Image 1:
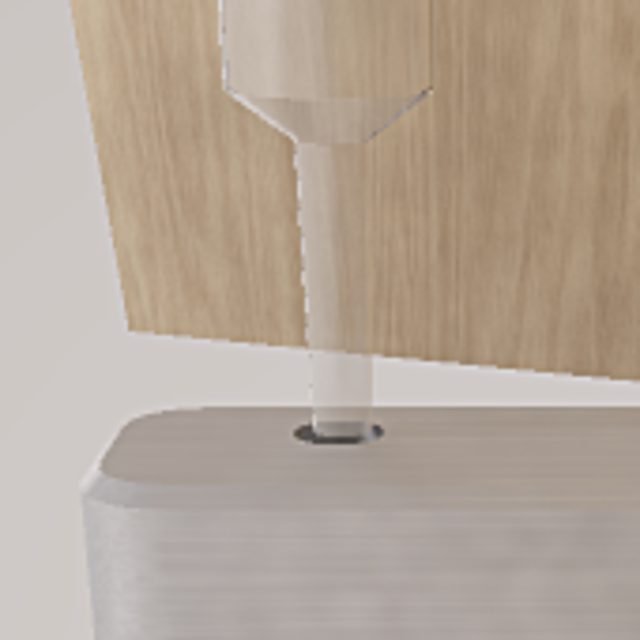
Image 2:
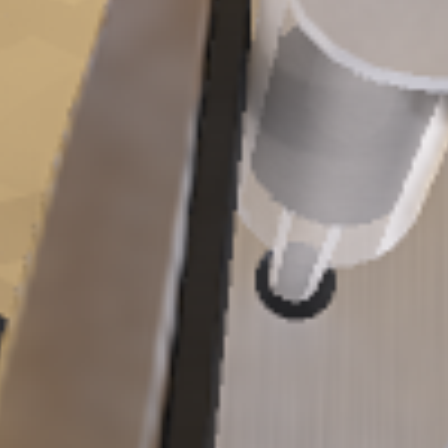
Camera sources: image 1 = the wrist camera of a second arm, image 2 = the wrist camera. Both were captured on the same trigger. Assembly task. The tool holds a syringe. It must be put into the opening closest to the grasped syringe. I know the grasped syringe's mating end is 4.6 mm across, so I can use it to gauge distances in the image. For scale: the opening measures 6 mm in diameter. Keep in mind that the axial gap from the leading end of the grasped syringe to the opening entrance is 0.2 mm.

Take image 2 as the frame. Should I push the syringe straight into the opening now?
Yes. It's lined up and straight, so slide it straight in.

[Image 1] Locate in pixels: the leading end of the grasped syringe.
(342, 429)

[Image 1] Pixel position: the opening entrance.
(339, 432)

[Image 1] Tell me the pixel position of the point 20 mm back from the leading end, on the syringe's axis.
(331, 108)

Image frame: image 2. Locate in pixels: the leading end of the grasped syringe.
(293, 277)

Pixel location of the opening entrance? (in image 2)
(295, 280)

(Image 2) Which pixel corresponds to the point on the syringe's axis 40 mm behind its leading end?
(364, 54)

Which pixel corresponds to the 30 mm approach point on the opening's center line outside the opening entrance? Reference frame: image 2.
(344, 124)

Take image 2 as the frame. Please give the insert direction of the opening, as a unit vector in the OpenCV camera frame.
[-0.13, 0.43, 0.90]

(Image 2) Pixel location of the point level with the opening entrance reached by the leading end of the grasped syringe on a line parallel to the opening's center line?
(293, 278)

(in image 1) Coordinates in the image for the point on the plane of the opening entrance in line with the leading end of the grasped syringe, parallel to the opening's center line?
(342, 431)
